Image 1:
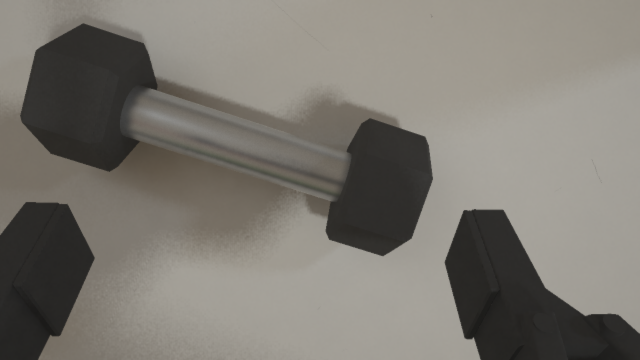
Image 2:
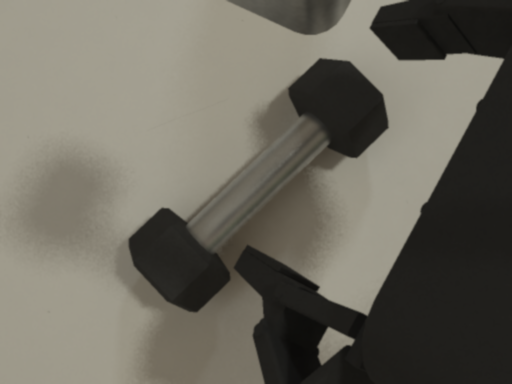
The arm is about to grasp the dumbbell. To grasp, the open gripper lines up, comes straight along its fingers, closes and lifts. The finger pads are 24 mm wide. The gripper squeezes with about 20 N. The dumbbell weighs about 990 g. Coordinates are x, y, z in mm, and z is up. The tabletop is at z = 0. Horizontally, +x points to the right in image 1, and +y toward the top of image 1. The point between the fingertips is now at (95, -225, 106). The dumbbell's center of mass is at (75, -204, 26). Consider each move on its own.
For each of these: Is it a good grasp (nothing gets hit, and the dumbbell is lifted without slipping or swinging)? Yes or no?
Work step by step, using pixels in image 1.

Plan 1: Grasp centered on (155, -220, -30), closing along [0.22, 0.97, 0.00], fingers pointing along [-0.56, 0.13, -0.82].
Open fingertips: (369, 250) and (412, 76)
Their height above the table: -30 mm
Way in: a finger hits the table at (434, 298).
Answer: No

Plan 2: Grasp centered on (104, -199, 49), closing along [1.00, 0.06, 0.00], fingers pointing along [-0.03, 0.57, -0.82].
Open fingertips: (171, 142) and (431, 127)
Their height above the table: 49 mm
Way in: clear.
The fingers overlap it by 12 mm from their tips.
They only catch its edge, so the first finger pushes it aside.
Answer: No

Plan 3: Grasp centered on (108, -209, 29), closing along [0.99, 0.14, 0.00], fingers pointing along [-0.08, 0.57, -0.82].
Open fingertips: (195, 173) and (425, 139)
Their height above the table: 29 mm
Way in: a finger hits the dumbbell at (429, 153).
Answer: No
